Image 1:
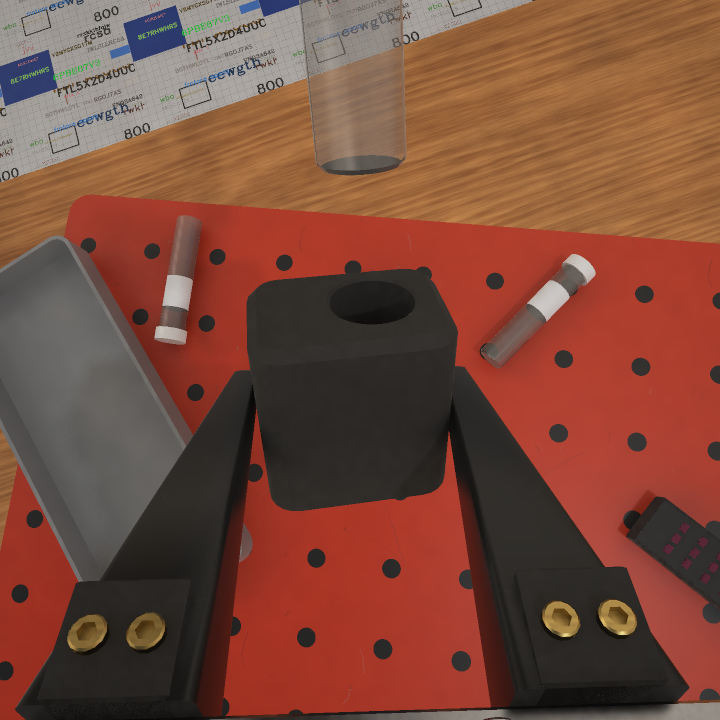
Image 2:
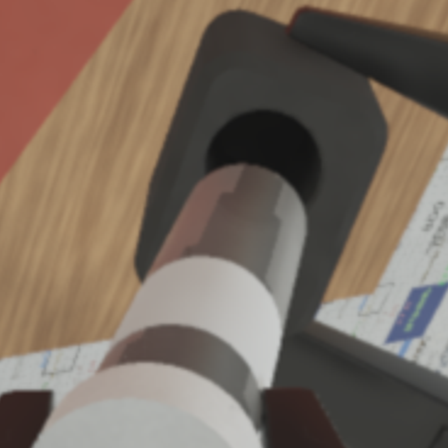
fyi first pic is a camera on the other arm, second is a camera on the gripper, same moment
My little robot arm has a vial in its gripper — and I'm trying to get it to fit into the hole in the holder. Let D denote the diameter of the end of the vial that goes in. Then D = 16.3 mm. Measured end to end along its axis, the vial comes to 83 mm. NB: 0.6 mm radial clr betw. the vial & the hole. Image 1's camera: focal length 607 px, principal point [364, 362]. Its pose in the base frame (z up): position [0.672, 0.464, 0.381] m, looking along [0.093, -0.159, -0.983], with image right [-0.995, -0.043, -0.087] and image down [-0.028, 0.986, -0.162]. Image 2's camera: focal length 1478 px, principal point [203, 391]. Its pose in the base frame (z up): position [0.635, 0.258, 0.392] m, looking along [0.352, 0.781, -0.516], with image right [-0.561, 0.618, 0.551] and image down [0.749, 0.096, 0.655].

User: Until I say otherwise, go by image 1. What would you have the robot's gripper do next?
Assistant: Swing the vial's rear end 3° right and 6° closer to the camera, pivoting on its tip. Move the vial 1.7 mm right and 2.2 mm closer to the camera. Then push it straight in.
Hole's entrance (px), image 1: [372, 299]
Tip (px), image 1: [361, 164]
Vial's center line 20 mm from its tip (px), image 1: [353, 38]
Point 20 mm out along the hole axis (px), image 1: [371, 204]
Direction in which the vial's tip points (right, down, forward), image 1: [0.06, 0.85, 0.52]
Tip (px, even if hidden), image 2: [244, 223]
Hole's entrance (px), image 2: [262, 168]
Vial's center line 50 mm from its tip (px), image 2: [192, 361]
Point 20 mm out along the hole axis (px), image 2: [265, 206]
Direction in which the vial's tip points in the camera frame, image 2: [0.13, -0.38, 0.91]
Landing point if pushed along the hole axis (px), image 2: [243, 171]
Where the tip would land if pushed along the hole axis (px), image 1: [363, 293]
